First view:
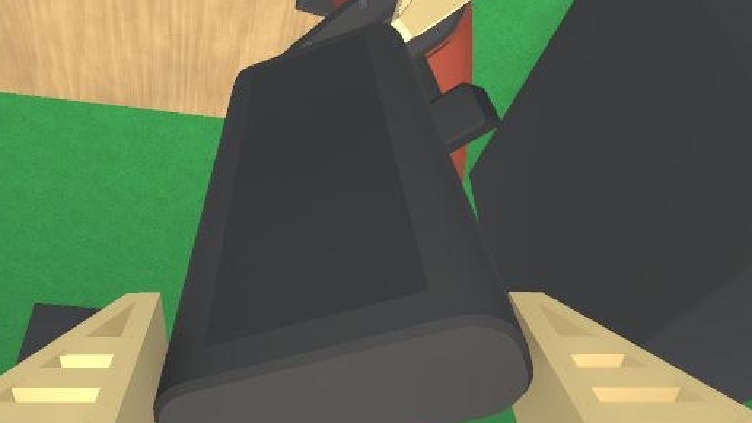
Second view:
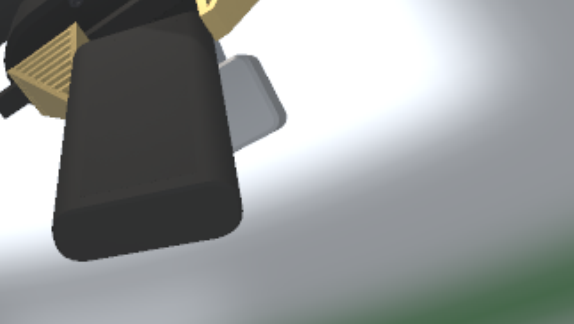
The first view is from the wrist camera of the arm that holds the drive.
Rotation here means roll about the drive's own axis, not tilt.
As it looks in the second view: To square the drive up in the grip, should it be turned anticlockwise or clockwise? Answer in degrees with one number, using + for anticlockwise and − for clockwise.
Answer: 20.2
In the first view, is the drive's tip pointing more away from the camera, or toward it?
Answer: Away
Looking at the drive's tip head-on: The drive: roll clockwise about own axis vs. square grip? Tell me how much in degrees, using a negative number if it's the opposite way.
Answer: 20.2
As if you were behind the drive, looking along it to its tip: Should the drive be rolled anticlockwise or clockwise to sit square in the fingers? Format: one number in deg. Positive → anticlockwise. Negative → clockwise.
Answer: -20.2
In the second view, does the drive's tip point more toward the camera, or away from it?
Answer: Toward
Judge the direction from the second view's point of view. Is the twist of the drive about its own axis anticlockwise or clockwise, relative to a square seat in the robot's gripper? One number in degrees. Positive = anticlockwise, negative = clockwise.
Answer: -20.2
